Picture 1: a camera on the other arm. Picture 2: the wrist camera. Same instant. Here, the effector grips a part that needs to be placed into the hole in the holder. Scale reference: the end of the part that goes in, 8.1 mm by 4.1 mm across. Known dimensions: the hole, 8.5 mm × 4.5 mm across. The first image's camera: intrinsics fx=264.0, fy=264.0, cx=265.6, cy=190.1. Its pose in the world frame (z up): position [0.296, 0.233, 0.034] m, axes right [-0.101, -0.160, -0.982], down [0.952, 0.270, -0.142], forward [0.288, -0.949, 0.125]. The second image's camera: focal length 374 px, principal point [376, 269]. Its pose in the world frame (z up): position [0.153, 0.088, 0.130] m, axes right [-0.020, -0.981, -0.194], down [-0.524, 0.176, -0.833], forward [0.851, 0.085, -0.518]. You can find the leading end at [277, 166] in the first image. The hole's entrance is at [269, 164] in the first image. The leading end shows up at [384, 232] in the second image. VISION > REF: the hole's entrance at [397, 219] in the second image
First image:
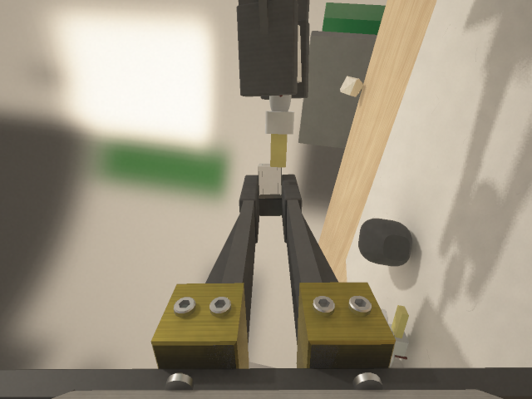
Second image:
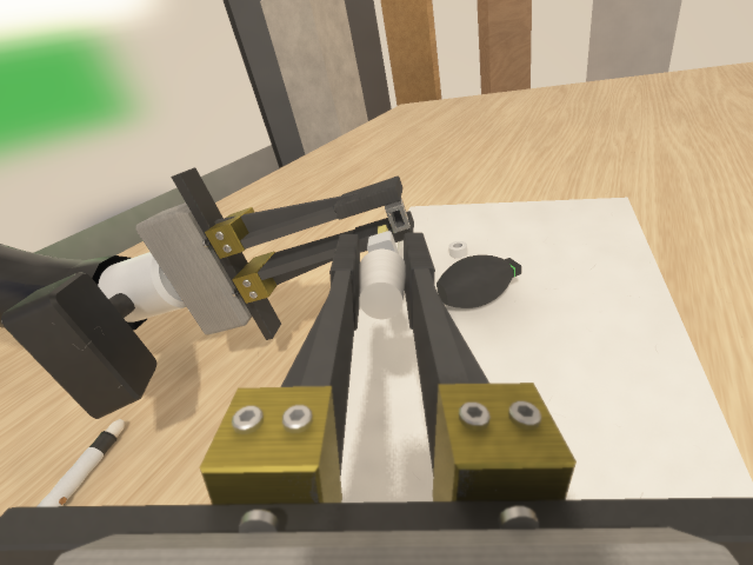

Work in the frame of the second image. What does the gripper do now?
Tilt the part's tail end 2.4° right and 2.8° towards the camera, pivoting on its leading end. Move the part 7 mm right and 6 mm towards the camera. Then push it straight in.

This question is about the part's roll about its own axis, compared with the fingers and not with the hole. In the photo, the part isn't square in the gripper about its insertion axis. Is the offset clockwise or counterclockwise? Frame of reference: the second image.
Counterclockwise

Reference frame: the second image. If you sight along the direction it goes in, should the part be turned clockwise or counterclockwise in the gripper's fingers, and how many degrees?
Clockwise, 17.9 degrees
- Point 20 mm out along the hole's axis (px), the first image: [269, 127]
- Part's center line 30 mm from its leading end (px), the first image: [279, 106]
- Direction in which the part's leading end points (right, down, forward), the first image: [-0.02, 0.95, 0.32]
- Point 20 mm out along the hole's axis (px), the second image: [400, 232]
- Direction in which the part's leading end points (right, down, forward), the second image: [0.04, -0.47, 0.88]
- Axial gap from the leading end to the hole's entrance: 0 mm
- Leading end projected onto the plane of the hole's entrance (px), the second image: [384, 232]
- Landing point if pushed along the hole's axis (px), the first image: [277, 167]

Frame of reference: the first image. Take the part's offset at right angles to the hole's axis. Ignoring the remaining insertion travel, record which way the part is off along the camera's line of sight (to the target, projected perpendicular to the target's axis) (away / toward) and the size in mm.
Toward, 8 mm

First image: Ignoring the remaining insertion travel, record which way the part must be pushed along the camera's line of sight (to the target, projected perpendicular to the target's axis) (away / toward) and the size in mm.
Away, 8 mm
